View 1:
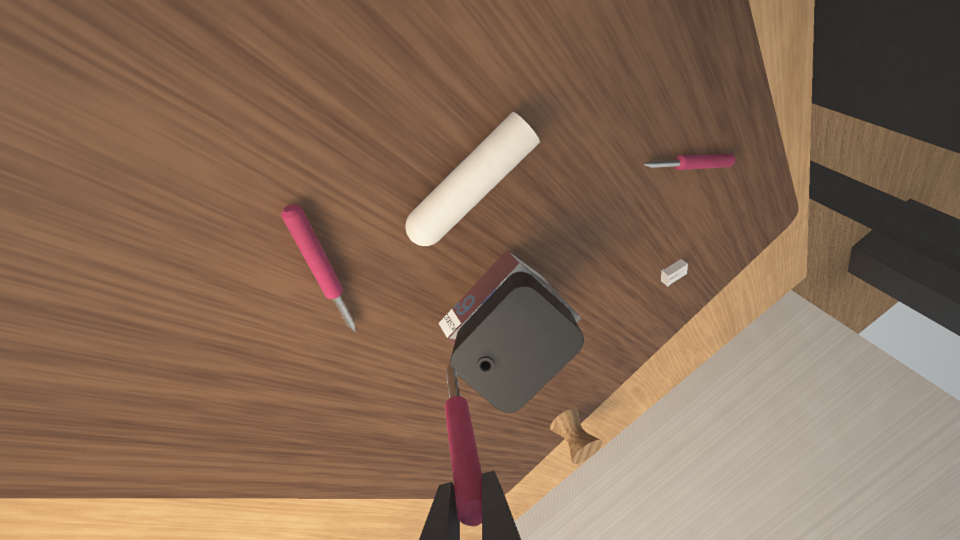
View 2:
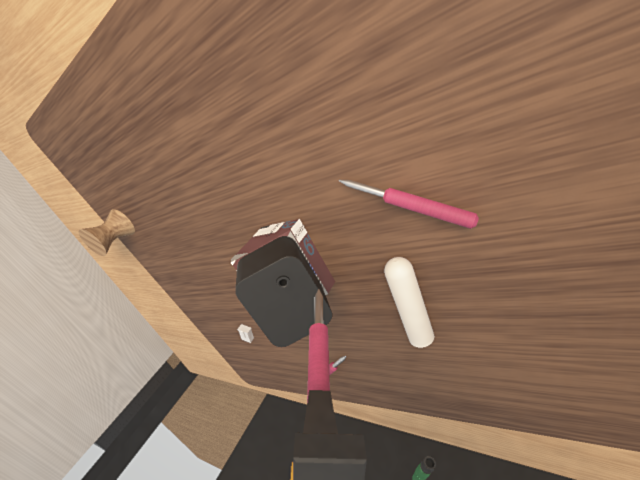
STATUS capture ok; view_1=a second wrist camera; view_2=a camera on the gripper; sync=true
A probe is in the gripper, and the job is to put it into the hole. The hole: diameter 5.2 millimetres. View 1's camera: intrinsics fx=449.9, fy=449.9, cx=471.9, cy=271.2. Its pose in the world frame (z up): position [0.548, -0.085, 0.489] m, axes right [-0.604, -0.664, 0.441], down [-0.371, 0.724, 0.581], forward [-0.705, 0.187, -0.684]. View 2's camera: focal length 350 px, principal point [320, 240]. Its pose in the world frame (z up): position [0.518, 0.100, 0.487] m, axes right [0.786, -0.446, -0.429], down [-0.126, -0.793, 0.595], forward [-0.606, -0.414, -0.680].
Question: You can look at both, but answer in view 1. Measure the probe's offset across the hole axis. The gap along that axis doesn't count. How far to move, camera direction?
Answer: 11.3 mm away from the camera.
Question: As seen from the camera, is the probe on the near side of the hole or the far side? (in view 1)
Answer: near
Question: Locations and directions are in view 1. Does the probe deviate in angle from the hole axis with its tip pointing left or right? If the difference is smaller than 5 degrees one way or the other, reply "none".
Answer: Left
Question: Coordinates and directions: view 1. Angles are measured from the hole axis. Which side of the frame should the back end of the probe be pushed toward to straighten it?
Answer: Left
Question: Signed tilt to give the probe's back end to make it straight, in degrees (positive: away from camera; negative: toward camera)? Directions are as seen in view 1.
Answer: -5°
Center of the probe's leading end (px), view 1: [449, 363]
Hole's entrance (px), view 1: [485, 366]
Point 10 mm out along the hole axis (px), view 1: [485, 374]
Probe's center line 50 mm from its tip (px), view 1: [460, 433]
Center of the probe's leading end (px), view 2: [318, 289]
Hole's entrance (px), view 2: [283, 283]
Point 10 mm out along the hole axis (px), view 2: [284, 290]
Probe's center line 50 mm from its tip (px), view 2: [318, 356]
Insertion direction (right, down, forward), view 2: [-0.18, -0.37, 0.91]
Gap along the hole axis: 29.5 mm
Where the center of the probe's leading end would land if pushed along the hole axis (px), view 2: [310, 267]
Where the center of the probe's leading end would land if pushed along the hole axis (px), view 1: [455, 341]
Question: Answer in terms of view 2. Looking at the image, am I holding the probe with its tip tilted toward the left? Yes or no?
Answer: No
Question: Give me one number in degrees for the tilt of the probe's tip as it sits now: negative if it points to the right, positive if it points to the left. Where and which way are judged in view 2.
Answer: -11°
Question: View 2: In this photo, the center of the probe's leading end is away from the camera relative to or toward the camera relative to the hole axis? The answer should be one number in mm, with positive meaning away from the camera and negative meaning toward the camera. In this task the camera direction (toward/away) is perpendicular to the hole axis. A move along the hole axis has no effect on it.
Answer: -6.2
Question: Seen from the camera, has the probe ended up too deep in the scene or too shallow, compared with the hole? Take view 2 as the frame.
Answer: Too shallow
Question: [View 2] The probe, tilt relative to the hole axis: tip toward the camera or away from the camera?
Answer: Toward
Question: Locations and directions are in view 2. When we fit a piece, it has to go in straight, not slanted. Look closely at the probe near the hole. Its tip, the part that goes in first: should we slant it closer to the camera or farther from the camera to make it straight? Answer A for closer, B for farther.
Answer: B
